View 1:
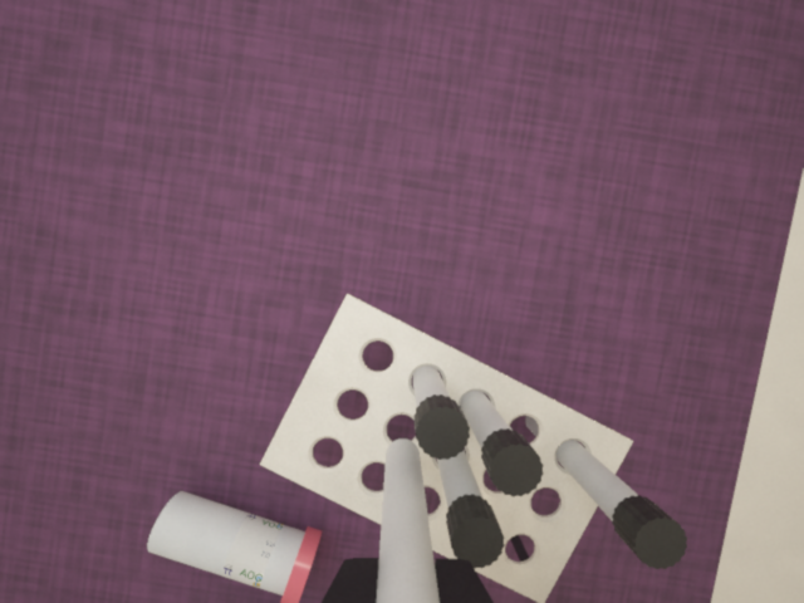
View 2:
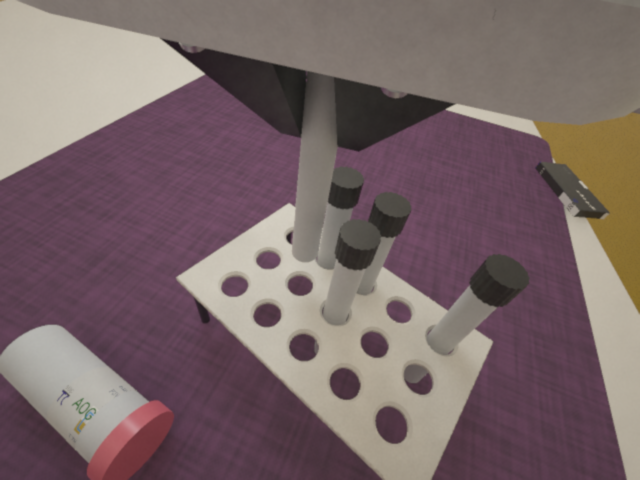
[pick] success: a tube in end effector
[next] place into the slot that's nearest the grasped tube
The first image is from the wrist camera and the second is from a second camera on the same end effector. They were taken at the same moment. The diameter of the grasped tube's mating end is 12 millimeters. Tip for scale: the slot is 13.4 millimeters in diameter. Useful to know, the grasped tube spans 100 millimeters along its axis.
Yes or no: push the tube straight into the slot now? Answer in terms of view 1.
No. Move the tube 0.6 mm farther from the camera. Then slide it straight in.
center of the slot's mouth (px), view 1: (401, 430)
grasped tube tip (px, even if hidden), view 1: (402, 454)
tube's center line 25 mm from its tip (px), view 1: (403, 490)
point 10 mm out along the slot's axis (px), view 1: (402, 440)
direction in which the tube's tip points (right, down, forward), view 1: [-0.01, -0.04, 1.00]
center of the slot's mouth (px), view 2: (300, 283)
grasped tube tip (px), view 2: (304, 253)
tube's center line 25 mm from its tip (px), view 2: (310, 213)
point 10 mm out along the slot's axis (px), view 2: (302, 271)
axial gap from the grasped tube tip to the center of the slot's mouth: 23.7 mm
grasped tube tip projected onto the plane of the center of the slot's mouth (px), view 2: (300, 282)
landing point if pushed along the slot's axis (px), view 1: (401, 429)
